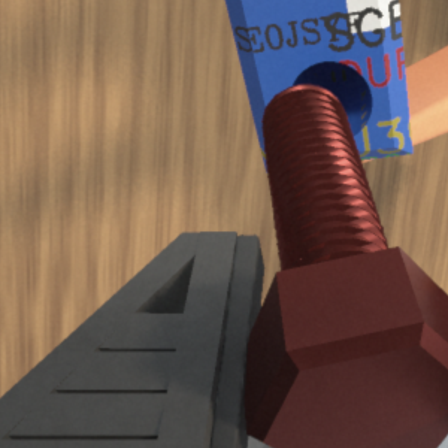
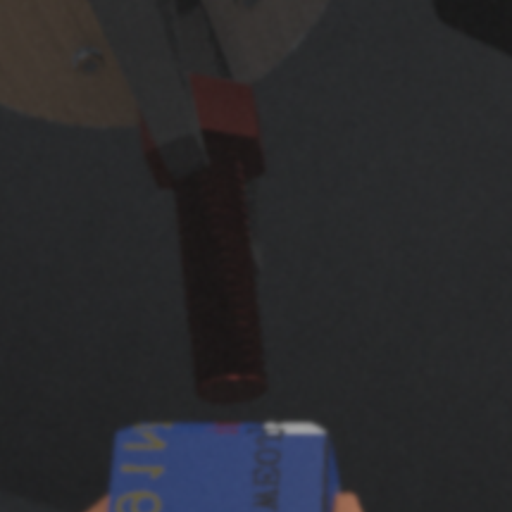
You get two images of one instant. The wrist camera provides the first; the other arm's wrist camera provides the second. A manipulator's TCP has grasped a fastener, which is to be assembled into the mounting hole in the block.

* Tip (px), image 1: (303, 122)
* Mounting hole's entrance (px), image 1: (330, 103)
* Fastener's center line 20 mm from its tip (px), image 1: (328, 229)
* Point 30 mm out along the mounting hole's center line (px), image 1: (320, 223)
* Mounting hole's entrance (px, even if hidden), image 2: (211, 449)
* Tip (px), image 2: (232, 392)
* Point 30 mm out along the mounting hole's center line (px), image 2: (227, 248)
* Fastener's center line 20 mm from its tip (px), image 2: (216, 252)
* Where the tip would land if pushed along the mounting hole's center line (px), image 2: (227, 457)
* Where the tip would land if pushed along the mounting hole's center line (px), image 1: (308, 93)
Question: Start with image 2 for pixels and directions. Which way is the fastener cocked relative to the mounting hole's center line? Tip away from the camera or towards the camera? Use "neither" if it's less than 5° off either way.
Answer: Away
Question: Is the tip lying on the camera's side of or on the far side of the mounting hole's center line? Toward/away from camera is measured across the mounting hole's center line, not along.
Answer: Far side
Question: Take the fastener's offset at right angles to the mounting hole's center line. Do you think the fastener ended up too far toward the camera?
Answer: No
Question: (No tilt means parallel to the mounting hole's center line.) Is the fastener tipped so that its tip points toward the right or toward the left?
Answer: Its tip points toward the right.
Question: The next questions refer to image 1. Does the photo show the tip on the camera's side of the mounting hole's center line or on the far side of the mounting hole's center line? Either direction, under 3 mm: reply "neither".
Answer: neither
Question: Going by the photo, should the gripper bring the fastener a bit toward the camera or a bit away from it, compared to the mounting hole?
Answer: A bit away from the camera, 0.8 mm.
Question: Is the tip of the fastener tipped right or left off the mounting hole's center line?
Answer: Left
